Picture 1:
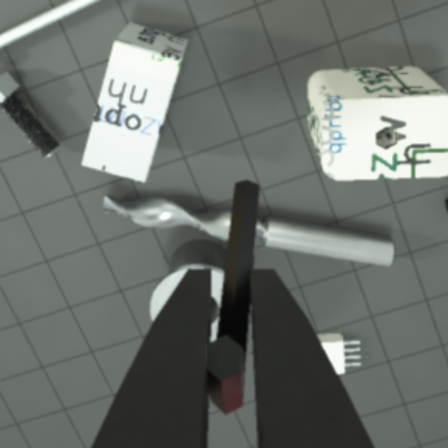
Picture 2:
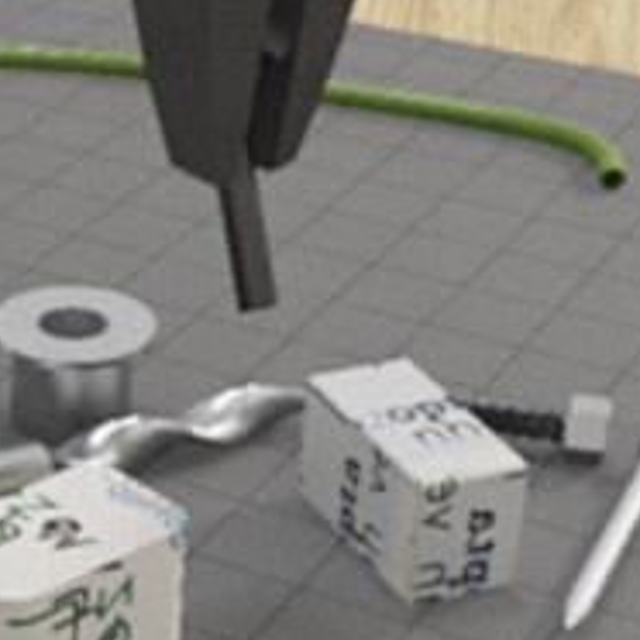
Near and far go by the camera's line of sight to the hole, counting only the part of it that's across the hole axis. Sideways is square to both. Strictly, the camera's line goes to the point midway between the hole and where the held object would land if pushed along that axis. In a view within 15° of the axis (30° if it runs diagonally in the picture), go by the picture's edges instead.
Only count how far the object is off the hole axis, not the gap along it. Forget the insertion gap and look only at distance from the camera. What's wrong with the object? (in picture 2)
Too far from the camera.
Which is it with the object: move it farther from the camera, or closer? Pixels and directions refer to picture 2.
Move it closer to the camera, 31 mm.
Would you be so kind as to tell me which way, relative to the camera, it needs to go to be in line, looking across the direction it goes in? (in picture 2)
Toward the camera
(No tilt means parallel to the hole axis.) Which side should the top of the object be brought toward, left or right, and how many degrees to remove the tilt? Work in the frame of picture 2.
Right, 13°
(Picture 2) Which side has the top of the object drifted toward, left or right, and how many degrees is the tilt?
Left, 13°
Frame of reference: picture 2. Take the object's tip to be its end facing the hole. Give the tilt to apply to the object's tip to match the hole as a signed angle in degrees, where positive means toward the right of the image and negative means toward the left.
-13°
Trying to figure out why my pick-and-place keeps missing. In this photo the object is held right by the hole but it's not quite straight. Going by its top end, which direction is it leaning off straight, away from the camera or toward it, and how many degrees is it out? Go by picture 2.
Away from the camera, 25°
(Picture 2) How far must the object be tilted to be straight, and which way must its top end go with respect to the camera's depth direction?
25 degrees, top end toward the camera
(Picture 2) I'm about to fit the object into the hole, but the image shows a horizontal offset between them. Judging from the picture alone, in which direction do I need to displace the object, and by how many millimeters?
Left, 32 mm.
